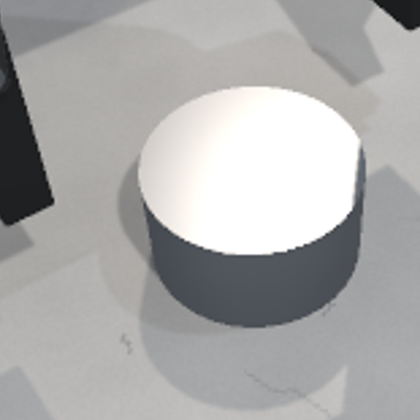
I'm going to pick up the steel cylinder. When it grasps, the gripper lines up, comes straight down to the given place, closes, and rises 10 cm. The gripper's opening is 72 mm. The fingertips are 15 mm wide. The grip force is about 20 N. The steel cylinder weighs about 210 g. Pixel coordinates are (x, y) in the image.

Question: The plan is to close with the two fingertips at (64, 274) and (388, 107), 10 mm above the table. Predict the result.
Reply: It's held firmly, and lifts cleanly.
